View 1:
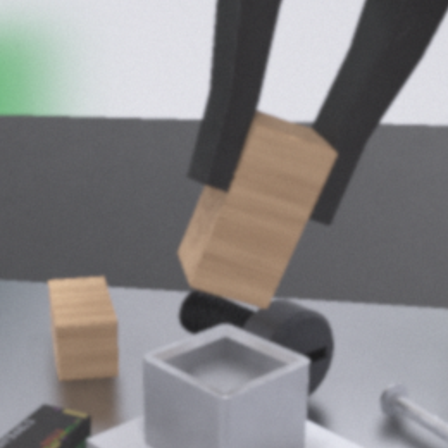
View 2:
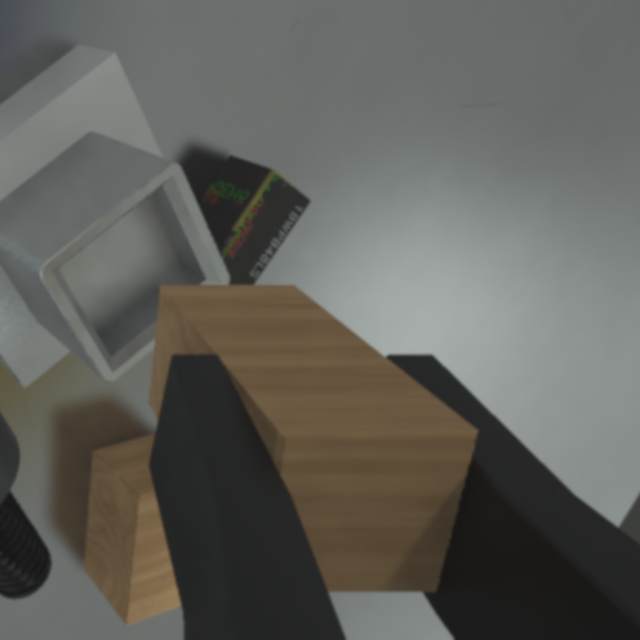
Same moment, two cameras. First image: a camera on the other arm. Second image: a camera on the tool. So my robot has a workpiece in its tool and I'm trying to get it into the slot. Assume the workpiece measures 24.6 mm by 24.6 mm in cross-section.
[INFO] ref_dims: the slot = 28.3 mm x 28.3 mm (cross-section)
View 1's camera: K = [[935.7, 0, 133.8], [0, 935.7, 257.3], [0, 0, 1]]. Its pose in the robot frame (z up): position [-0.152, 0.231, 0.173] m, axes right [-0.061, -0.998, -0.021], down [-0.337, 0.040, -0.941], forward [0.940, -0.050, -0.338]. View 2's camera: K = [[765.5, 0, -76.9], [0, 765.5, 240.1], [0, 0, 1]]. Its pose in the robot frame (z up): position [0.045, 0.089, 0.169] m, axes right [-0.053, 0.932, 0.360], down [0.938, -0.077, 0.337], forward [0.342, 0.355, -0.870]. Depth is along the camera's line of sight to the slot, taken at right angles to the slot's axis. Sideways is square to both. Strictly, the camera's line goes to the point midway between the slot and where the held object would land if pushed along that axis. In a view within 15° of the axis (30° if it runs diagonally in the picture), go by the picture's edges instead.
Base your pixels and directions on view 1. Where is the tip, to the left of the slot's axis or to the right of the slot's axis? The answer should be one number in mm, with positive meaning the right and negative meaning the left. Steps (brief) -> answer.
Tip at x=220, y=282, slot at x=225, y=357
Gap along the axis ≈ 23.3 mm
Pushed straight in, it lands at x=219, y=351
Its miss has a component of 5.8 px to the left
Scale that way ≈ 3.26 px/mm
Offset = 5.8 / 3.26 = 1.8 mm
Answer: -1.8
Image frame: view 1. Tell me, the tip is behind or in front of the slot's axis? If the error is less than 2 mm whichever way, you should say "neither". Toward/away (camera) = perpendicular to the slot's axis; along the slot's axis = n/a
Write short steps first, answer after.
View 1: tip at x=220, y=282, slot at x=225, y=357
View 2: tip at x=217, y=343, slot at x=141, y=277
Let g be the gap along the axis, d the offset away from view 1's camera, and s the offset to the right in view 1
s ≈ -1.8 mm
In view 1 it looks 22.6 mm out along the axis: 0.9 g + 0.44 d = 22.6
In view 2 it looks 2.9 mm across the axis (down is positive): 0.93 d + 0.38 s = 2.9
Solving: g = 23.2 mm, d = 3.9 mm
Answer: behind
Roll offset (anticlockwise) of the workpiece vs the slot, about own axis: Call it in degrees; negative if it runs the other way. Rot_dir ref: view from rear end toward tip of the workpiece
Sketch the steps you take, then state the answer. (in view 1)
Across its tip, its midline runs from x=185, y=271 to x=254, y=292
Matched to the slot, that would run from x=194, y=281 to x=244, y=282
So it's rolled about 33° clockwise
Answer: -33
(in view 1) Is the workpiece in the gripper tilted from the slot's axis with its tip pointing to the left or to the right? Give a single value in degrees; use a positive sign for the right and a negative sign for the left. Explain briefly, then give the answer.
Tip at x=220, y=282
50 mm back along its center line: x=285, y=128
If it were straight, that would be at x=222, y=117
The difference has a component of 64.3 px to the right
At about 3.54 px/mm, that's 64.3 / 3.54 = 18.2 mm
Its rear end leans asin(18.2 / 50) = 21° that way, so its tip points to the left
Answer: -21
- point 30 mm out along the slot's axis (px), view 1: x=226, y=265
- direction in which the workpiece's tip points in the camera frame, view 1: [-0.34, 0.88, 0.33]
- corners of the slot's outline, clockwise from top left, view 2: x=63, y=272, x=168, y=188, x=212, y=282, x=116, y=361
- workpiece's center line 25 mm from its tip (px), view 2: x=275, y=412
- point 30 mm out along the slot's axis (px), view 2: x=242, y=341
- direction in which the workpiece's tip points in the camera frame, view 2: [0.00, -0.31, 0.95]
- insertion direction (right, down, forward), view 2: [-0.36, -0.34, 0.87]
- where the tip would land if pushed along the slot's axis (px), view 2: x=143, y=294
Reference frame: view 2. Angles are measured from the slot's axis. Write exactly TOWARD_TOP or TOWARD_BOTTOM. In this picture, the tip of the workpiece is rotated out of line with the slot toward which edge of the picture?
TOWARD_TOP
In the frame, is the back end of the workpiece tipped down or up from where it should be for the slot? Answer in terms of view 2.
down
